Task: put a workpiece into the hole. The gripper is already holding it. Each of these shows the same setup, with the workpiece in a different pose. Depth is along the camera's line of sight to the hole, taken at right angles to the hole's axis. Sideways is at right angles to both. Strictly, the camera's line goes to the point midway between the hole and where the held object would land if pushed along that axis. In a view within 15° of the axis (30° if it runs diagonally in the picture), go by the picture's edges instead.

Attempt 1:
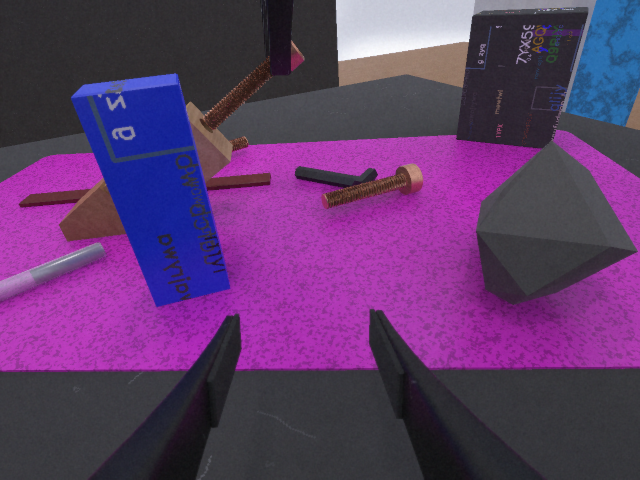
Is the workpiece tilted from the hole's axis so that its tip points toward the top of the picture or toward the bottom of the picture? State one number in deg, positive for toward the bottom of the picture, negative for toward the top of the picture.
+1

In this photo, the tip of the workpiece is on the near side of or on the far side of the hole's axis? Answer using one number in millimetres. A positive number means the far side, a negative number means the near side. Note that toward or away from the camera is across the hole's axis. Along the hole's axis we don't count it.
0
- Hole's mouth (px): [206, 125]
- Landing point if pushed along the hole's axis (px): [206, 125]
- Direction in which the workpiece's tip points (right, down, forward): [-0.78, 0.58, 0.25]

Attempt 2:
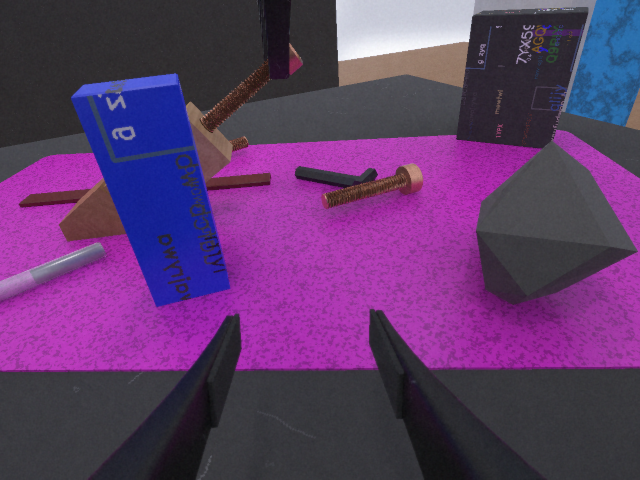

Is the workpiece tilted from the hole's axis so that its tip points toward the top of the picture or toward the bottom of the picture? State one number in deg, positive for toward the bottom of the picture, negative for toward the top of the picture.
0

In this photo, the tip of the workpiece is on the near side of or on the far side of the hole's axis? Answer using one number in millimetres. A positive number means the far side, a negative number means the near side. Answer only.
0
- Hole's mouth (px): [206, 125]
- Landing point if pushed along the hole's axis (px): [206, 125]
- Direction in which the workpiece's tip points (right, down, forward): [-0.79, 0.57, 0.24]

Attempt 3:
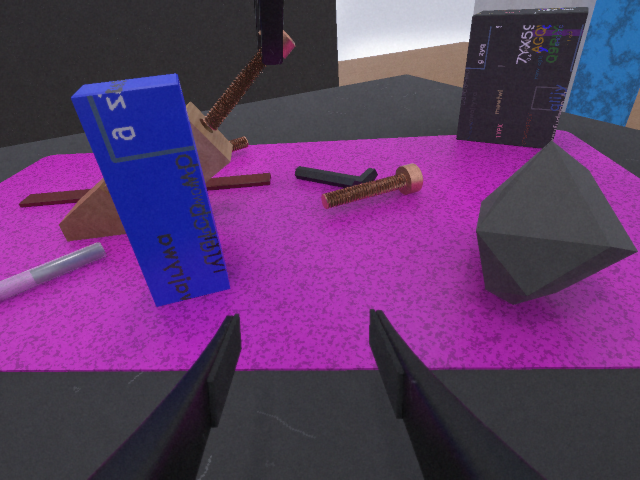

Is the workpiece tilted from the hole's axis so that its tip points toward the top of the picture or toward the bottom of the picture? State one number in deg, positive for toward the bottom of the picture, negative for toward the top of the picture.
+9

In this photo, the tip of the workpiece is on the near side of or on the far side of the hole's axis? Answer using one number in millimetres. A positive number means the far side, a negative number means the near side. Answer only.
-1
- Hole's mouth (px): [206, 125]
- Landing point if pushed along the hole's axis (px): [206, 127]
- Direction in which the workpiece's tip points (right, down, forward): [-0.68, 0.70, 0.24]

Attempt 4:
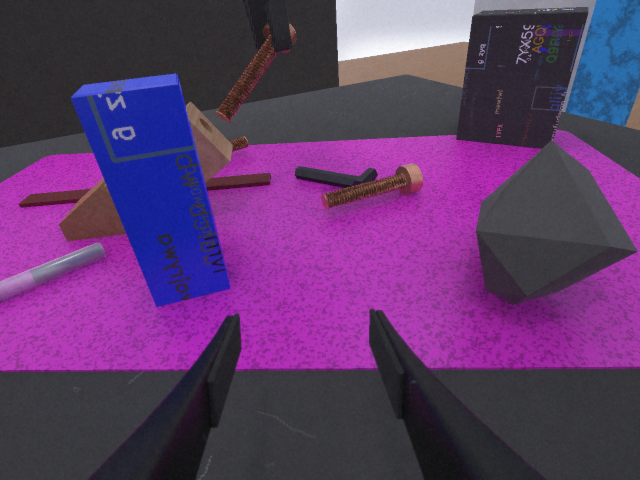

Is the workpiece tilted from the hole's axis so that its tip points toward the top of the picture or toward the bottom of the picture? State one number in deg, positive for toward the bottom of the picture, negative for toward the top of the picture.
+12

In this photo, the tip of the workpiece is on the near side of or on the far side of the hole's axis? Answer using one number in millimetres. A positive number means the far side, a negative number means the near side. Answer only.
+1
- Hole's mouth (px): [206, 125]
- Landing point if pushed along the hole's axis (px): [209, 128]
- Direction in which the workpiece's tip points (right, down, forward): [-0.54, 0.84, -0.08]

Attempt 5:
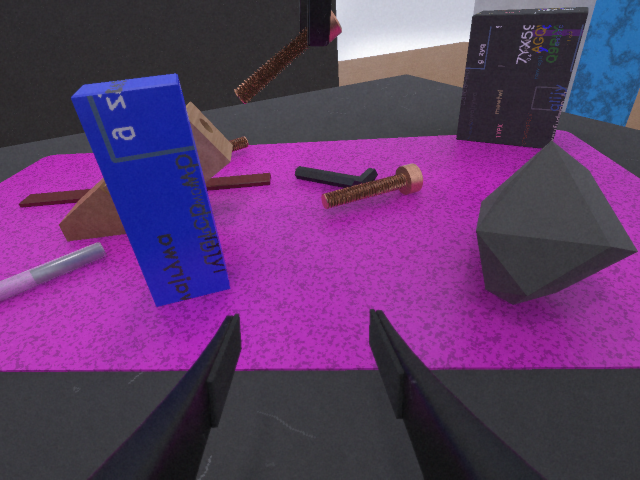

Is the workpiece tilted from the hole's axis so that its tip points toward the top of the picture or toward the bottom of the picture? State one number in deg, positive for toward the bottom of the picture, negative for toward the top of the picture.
0

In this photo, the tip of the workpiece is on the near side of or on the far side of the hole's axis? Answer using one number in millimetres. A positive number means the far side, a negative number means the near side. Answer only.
-1
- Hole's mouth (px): [206, 125]
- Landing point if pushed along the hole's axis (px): [206, 127]
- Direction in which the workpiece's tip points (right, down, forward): [-0.79, 0.57, 0.24]

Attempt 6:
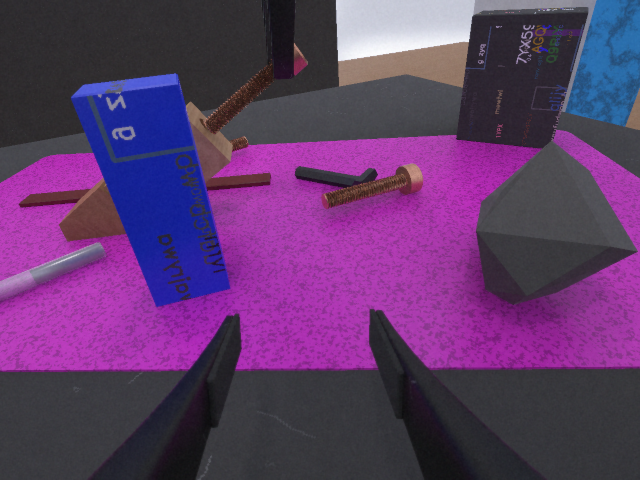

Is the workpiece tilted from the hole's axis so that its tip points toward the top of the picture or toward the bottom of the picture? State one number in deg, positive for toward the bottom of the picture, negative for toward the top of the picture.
0

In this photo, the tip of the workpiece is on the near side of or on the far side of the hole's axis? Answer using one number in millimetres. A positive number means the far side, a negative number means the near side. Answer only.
-5
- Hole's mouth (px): [206, 125]
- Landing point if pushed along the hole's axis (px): [206, 130]
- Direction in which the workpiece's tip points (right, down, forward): [-0.78, 0.58, 0.22]
